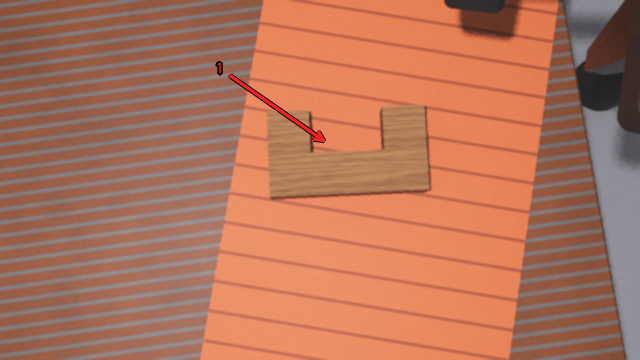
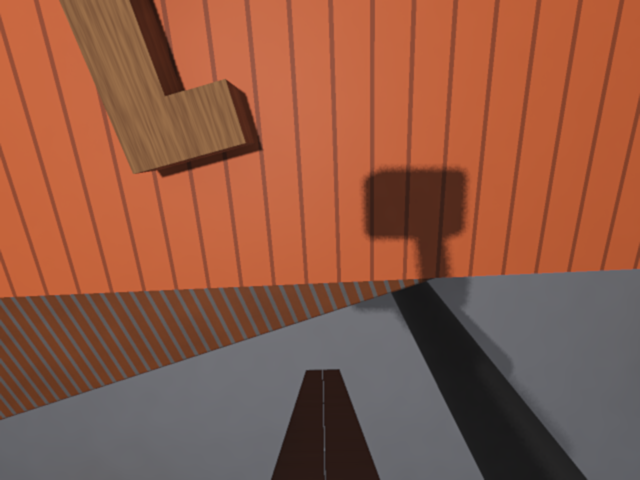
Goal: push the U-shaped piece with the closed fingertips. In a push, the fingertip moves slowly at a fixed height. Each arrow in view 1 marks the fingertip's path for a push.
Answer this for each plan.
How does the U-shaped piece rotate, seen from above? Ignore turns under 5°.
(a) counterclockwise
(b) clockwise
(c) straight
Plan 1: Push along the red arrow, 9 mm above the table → a
